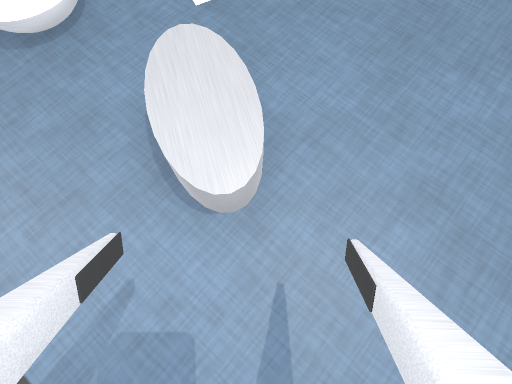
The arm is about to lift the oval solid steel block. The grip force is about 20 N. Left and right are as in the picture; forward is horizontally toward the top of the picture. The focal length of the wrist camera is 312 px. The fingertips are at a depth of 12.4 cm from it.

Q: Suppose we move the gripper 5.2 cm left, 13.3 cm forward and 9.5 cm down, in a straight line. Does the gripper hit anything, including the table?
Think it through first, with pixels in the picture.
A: Path of the gripper's tip: (233, 246) to (183, 112)
Height above the table: 9.7 cm to 0.2 cm
After 10.4 cm, a finger hits the oval solid steel block at (262, 148).
Answer: Yes

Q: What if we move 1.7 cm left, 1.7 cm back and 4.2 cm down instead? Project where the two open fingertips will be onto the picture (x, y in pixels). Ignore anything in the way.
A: (117, 294) and (294, 299)

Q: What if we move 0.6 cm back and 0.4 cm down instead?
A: (123, 260) and (345, 266)

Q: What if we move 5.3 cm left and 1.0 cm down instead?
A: (9, 248) and (216, 253)

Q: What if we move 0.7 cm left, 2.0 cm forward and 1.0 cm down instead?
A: (123, 204) and (319, 209)

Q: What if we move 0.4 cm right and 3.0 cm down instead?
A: (155, 256) and (337, 261)

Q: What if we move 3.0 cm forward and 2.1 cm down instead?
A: (148, 191) and (328, 196)

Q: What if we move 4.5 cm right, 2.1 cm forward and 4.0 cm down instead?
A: (240, 220) and (405, 225)
